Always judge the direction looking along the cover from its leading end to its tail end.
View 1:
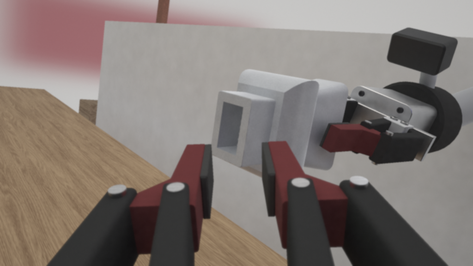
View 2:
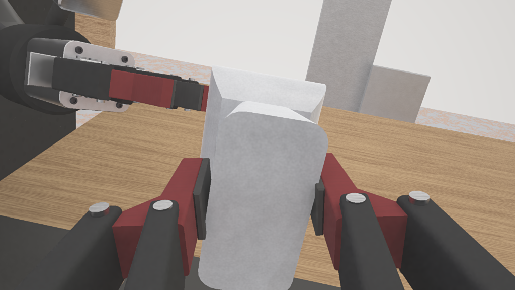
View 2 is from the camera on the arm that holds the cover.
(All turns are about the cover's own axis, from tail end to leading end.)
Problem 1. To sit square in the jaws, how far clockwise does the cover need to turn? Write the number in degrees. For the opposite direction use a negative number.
12

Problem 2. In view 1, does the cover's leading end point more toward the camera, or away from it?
Toward

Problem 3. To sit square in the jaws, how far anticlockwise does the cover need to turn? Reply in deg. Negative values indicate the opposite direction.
-12

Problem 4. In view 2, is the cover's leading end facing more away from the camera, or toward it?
Away
